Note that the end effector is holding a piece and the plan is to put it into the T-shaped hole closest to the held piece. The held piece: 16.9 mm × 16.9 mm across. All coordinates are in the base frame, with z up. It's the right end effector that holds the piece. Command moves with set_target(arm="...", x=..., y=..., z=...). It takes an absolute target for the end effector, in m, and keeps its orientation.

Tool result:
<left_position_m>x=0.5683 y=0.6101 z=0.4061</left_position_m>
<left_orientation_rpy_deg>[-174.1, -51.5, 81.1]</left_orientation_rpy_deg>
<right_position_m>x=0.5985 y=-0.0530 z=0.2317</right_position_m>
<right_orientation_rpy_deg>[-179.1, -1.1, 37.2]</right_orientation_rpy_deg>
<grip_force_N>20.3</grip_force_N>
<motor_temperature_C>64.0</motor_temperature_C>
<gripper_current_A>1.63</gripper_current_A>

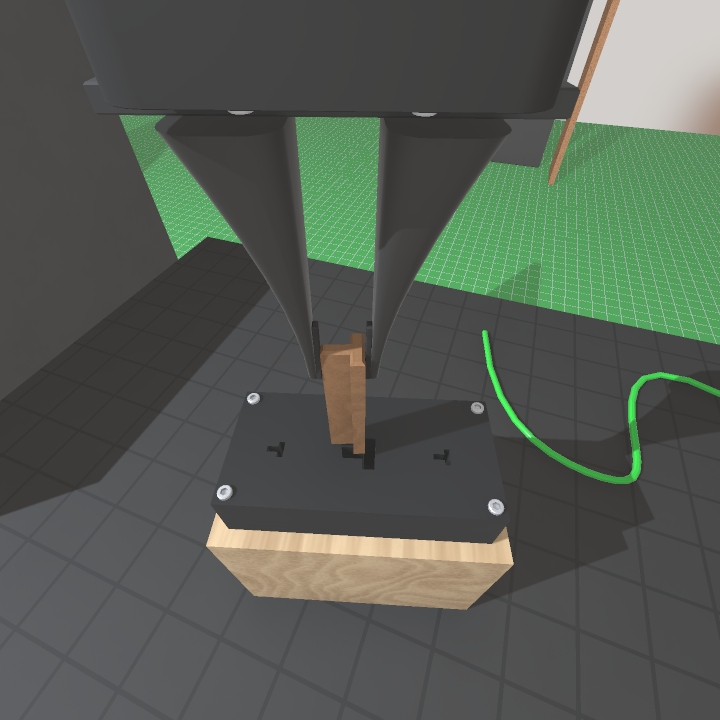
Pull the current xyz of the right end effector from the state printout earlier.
x=0.5985 y=-0.0530 z=0.2317
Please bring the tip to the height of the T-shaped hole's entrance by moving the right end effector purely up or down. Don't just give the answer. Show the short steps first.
Now at x=0.5985 y=-0.0530 z=0.2317
Move by x=0.0000 y=0.0000 z=-0.0033
x: 0.5985 + 0.0000 = 0.5985
y: -0.0530 + 0.0000 = -0.0530
z: 0.2317 - 0.0033 = 0.2284
=> set_target(arm="right", x=0.5985, y=-0.0530, z=0.2284)
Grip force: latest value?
20.3 N
